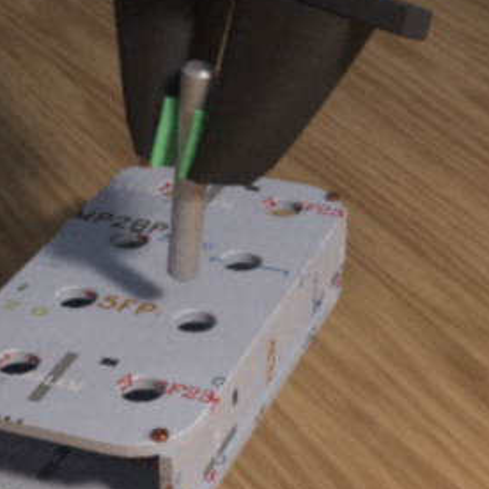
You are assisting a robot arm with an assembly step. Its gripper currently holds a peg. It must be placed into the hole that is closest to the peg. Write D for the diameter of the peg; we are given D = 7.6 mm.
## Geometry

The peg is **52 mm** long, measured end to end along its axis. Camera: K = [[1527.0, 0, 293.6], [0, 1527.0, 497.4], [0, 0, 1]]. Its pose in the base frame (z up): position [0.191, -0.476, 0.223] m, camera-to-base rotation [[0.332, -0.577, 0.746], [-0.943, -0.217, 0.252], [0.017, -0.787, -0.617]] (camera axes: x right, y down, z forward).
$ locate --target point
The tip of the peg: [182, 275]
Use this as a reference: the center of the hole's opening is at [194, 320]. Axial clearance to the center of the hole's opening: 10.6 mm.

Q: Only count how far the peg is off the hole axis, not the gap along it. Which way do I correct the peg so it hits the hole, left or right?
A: right
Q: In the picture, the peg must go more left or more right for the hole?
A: More right
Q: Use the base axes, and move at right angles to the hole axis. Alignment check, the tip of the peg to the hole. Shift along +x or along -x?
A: -x
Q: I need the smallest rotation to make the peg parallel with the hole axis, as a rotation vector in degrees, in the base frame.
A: [-6, -1, 0]
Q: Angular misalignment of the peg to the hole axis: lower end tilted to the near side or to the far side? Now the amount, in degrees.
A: far side, 1°
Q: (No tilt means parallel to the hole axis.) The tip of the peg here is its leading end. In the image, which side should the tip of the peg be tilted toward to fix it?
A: Right
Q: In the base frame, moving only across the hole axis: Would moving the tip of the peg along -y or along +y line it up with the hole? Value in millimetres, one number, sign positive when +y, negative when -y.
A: -3
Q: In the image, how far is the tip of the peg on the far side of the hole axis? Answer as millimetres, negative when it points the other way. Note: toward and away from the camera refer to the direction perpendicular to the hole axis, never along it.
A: 3
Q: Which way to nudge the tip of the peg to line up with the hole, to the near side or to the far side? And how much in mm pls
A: near side, 3 mm
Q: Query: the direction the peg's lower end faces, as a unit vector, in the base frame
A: [-0.03, 0.10, -0.99]
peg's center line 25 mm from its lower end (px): [190, 178]
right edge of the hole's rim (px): [215, 319]
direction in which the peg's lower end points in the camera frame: [-0.12, 0.78, 0.62]
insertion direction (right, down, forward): [-0.02, 0.79, 0.62]
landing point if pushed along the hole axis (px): [183, 314]
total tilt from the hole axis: 6°
